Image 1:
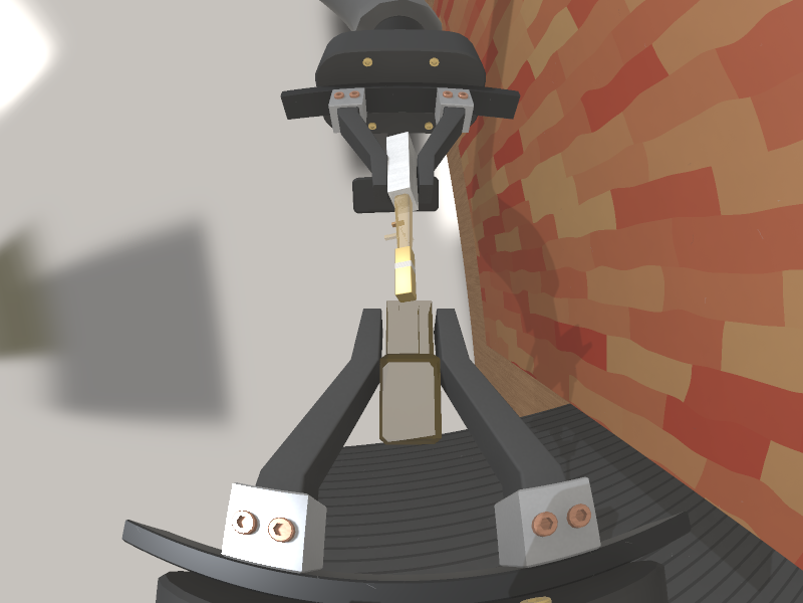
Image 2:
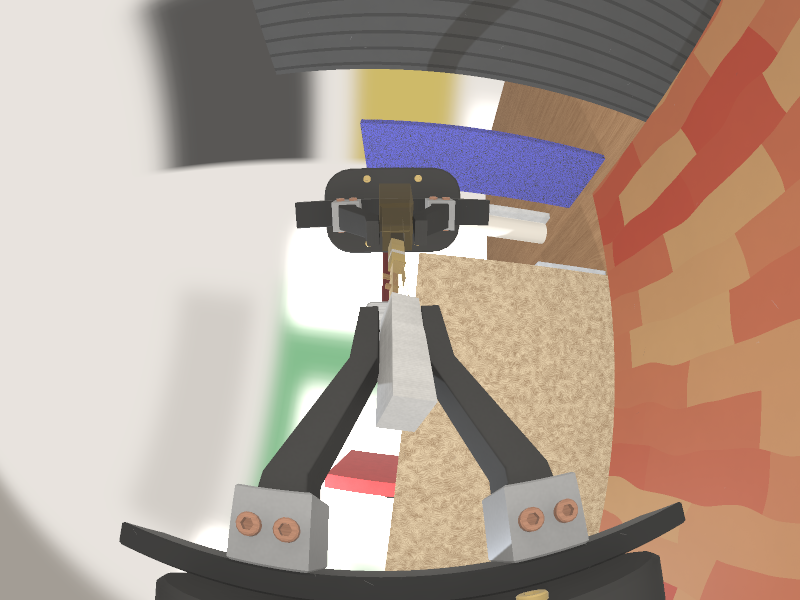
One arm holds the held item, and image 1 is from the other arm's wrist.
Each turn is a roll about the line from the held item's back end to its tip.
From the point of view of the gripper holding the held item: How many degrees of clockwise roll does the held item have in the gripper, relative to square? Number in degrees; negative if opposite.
+17
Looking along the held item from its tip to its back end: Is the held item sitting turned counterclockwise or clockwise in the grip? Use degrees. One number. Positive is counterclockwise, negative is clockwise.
+17
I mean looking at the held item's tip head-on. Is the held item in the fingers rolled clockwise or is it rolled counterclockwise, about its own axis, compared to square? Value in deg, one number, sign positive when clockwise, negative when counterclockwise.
-17
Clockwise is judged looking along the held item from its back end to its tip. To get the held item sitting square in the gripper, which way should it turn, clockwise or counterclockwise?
counterclockwise
